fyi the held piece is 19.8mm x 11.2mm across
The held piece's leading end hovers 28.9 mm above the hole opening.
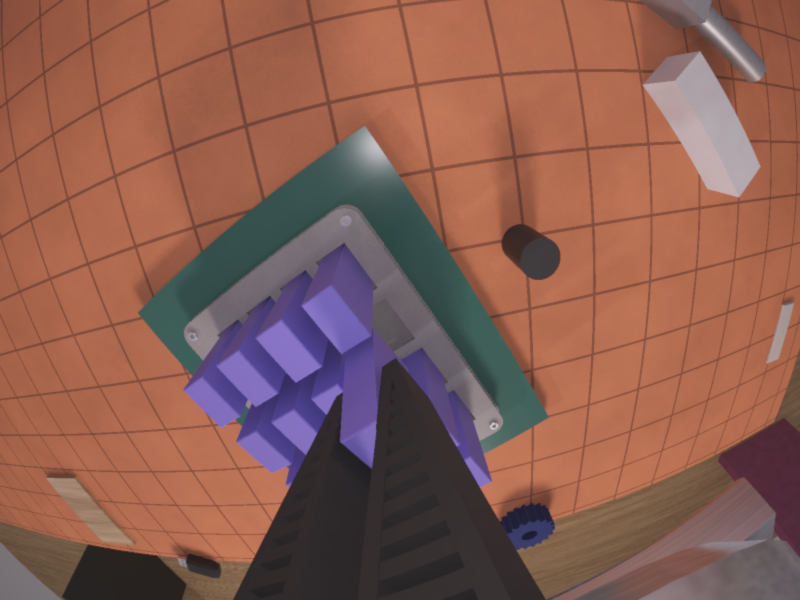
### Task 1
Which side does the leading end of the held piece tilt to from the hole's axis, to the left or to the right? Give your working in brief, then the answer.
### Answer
Leading end at (377, 356)
10 mm back along its center line: (378, 371)
If it were straight, that would be at (377, 372)
The difference has a component of 1.1 px to the right
At about 3.12 px/mm, that's 1.1 / 3.12 = 0.4 mm
Its back end leans asin(0.4 / 10) = 2° that way, so its leading end points to the left
Answer: left
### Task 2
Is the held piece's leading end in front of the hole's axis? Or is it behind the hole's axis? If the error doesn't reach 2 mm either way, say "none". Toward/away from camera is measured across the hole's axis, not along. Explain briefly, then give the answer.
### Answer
Leading end at (377, 356), hole at (386, 327)
Gap along the axis ≈ 28.9 mm
Pushed straight in, it lands at (377, 320)
Its miss has a component of 7.1 px toward the viewer
Scale that way ≈ 2.19 px/mm
Offset = 7.1 / 2.19 = 3.2 mm
Answer: in front
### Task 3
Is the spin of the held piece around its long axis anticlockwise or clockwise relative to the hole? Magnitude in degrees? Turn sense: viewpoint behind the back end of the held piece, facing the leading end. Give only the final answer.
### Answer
anticlockwise, 3°
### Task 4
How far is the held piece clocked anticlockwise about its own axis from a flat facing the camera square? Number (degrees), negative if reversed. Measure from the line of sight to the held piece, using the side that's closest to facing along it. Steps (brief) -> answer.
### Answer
Across its leading end, its midline runs from (364, 365) to (390, 347)
Square to the camera, that would run from (361, 357) to (393, 355)
So it's rolled about 34° anticlockwise
Answer: 34
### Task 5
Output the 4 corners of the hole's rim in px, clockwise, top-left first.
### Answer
(357, 315), (385, 297), (415, 338), (388, 354)
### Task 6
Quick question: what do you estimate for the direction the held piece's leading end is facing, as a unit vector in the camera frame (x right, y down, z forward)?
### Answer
[-0.10, -0.35, 0.93]
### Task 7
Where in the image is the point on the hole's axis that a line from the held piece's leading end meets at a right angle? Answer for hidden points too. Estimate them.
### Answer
(388, 364)
